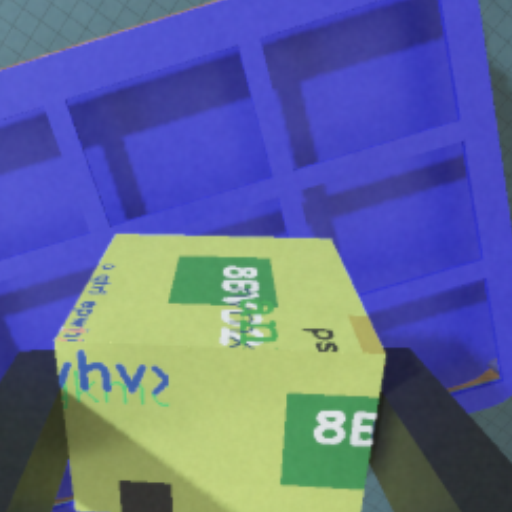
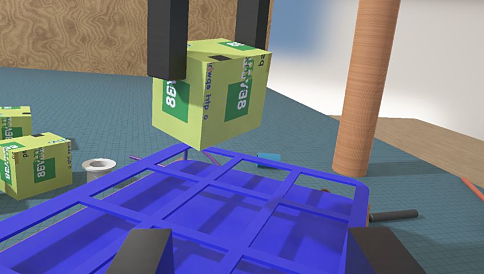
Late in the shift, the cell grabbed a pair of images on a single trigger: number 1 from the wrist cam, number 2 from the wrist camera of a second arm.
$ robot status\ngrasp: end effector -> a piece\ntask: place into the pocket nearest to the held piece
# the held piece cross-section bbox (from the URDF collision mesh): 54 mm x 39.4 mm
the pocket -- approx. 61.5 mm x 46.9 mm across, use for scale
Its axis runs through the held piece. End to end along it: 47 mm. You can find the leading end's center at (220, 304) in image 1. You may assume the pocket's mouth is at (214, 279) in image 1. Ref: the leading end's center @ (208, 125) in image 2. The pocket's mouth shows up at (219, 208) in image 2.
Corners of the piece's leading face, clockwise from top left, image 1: (115, 233), (330, 238), (317, 370), (124, 362)
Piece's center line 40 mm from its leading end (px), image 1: (215, 412)
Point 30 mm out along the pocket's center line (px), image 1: (223, 312)
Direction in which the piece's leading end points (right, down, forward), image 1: [0.08, -0.36, 0.93]
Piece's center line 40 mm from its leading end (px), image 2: (214, 61)
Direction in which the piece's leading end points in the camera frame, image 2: [-0.13, 0.89, 0.43]
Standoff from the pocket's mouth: 52 mm
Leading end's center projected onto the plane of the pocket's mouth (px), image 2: (202, 203)
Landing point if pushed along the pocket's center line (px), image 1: (206, 247)
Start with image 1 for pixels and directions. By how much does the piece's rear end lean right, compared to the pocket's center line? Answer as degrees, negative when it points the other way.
-8
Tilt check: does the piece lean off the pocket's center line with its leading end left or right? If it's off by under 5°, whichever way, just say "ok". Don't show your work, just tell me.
Right
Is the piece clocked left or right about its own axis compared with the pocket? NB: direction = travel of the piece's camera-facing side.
Right
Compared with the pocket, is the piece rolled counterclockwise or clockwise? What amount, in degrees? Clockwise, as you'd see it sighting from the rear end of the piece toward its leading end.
Clockwise, 17°
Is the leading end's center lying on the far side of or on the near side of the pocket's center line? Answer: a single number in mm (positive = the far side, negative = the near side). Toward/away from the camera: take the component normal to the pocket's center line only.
-13
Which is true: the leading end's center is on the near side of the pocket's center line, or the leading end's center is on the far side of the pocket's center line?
Near side
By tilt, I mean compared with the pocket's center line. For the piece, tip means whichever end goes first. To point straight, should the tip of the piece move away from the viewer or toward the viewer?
away
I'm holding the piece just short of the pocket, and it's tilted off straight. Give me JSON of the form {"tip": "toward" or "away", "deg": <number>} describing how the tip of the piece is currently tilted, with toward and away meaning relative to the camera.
{"tip": "toward", "deg": 5}
